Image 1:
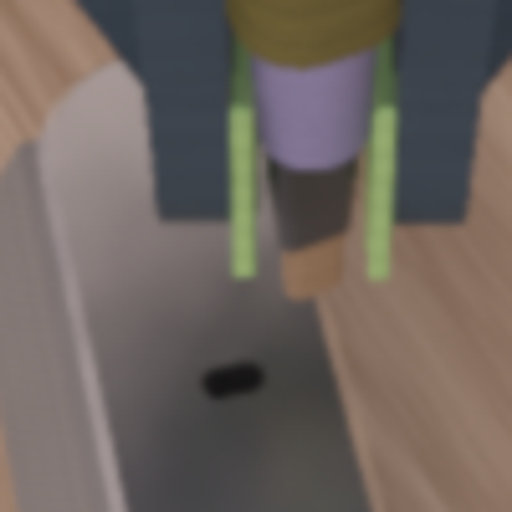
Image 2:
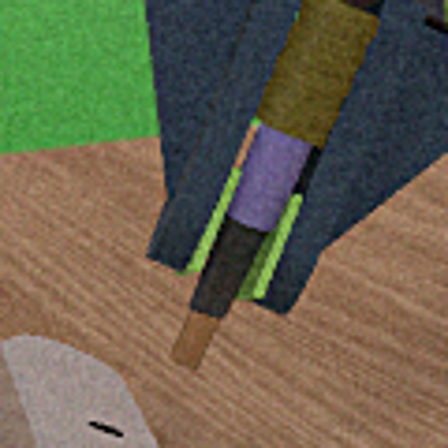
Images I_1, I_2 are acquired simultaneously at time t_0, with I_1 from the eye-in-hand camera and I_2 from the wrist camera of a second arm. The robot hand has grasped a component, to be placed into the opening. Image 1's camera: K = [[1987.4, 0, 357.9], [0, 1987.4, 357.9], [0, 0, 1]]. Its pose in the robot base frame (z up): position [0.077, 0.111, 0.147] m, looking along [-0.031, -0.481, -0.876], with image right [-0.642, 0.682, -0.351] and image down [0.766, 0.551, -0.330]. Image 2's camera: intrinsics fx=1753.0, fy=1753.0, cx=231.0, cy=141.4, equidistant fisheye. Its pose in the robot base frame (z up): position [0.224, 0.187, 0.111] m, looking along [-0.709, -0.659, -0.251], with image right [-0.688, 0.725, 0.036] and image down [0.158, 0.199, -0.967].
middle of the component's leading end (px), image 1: (313, 281)
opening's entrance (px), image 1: (233, 379)
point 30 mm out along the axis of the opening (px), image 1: (215, 174)
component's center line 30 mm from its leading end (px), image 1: (313, 37)
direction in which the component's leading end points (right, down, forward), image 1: [-0.02, 0.44, 0.90]
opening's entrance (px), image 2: (105, 428)
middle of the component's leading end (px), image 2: (183, 363)
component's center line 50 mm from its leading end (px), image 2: (339, 15)
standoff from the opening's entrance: 11.7 mm
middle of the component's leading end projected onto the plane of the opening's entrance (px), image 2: (148, 440)
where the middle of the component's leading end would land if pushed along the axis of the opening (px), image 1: (313, 353)
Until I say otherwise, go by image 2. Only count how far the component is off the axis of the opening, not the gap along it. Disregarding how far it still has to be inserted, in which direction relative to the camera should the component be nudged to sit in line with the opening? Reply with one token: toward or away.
toward
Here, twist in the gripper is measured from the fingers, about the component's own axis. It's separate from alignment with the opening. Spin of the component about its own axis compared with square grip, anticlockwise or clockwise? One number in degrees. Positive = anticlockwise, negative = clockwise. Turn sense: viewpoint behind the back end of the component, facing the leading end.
24
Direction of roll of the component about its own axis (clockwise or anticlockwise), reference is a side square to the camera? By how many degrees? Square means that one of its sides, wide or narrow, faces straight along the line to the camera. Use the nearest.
Can't tell exactly from this view: somewhere between 9° clockwise and 42° anticlockwise. A closer look or another angle would help.
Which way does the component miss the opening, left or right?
right
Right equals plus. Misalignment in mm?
5.8 mm
